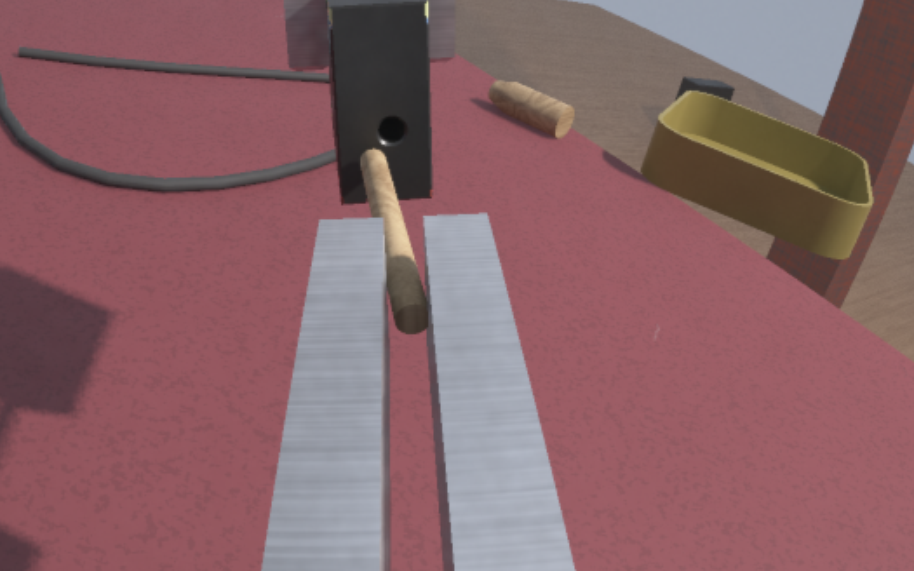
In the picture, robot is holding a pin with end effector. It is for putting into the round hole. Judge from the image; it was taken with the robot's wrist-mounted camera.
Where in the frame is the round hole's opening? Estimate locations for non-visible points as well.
(391, 131)

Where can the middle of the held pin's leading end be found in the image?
(372, 161)

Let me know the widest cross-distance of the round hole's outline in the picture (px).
27 px

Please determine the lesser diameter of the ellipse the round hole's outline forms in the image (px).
25 px

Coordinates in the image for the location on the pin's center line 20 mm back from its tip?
(387, 219)

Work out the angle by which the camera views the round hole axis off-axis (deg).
20°

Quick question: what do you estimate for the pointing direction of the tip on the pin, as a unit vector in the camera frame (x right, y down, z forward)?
[-0.13, -0.37, 0.92]

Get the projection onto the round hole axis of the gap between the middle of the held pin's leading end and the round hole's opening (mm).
0.9 mm

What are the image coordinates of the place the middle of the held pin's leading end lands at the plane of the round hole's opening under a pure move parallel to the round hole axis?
(372, 159)

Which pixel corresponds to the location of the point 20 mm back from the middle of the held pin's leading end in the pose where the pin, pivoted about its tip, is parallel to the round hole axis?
(384, 214)

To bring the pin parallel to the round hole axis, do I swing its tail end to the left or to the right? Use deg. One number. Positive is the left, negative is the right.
+1

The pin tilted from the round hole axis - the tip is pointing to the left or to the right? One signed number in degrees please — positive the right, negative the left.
-1

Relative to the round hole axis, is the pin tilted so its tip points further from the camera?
no

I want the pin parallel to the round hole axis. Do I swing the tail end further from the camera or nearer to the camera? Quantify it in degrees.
nearer, 2°

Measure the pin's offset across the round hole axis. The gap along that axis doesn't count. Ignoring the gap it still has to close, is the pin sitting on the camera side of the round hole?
No

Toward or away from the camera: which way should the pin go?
Toward the camera
